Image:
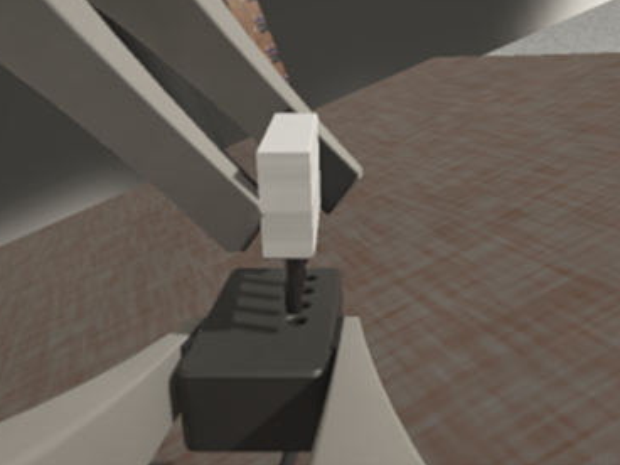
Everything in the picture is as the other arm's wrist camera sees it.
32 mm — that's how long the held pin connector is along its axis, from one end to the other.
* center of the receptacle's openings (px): (301, 297)
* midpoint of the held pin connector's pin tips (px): (297, 285)
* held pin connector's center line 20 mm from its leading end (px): (293, 192)
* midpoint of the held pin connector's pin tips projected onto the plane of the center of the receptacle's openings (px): (298, 309)
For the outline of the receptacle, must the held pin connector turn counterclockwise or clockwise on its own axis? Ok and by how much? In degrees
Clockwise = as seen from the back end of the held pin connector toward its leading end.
3° clockwise
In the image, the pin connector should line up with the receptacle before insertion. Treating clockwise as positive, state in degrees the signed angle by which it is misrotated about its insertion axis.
-3°
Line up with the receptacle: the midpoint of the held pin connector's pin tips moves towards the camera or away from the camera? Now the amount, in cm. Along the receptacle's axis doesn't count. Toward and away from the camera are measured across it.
0.63 cm away
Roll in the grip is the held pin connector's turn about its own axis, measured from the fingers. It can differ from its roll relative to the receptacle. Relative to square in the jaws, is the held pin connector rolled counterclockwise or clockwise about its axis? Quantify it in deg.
29° counterclockwise
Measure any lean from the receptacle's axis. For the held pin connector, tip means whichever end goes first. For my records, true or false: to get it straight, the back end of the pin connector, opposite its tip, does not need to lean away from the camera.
False
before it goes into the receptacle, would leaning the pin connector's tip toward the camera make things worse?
no
